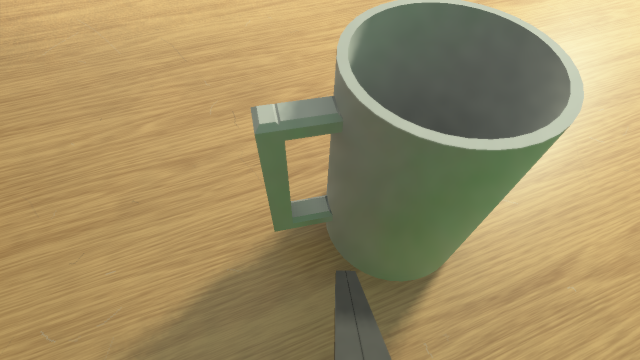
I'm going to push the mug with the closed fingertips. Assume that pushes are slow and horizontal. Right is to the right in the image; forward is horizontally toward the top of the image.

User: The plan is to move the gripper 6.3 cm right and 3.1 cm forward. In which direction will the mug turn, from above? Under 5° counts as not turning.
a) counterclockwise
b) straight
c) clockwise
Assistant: a

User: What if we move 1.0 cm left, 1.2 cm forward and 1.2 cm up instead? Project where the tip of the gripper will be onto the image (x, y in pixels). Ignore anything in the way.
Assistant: (316, 230)

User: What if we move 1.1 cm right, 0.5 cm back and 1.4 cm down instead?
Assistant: (370, 301)
